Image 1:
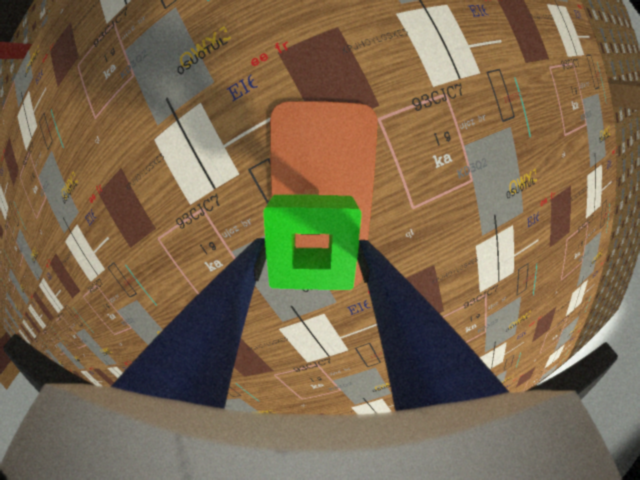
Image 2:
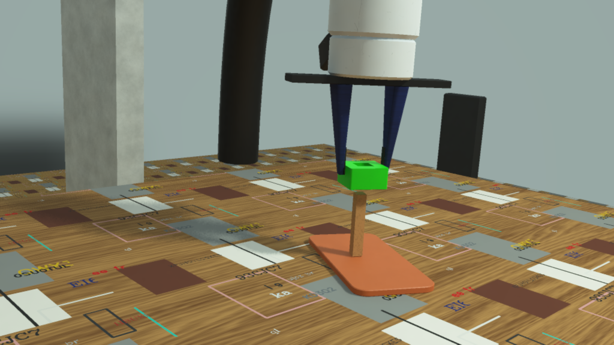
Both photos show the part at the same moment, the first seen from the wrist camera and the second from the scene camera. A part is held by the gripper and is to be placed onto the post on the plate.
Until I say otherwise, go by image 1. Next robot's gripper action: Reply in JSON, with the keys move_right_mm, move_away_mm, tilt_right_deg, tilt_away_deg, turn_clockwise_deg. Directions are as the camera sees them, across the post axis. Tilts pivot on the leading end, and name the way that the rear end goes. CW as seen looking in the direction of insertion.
{"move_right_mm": -0.8, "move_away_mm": 0.0, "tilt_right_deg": 0, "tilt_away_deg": 0, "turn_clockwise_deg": 0}
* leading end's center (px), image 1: (312, 232)
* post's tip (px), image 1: (310, 226)
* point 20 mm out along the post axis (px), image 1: (309, 247)
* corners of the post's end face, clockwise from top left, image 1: (302, 218), (319, 219), (318, 234), (302, 233)
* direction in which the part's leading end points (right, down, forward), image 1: [0.00, -0.40, 0.91]
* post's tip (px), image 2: (360, 192)
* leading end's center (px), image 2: (361, 185)
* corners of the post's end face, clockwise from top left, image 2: (354, 191), (362, 191), (365, 193), (357, 193)
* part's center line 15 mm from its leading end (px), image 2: (362, 167)
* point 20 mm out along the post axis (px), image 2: (361, 168)
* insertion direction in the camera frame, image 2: [-0.05, 0.98, 0.21]
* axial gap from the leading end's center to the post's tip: 6 mm
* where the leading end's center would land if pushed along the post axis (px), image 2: (361, 192)
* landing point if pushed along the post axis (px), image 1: (312, 226)
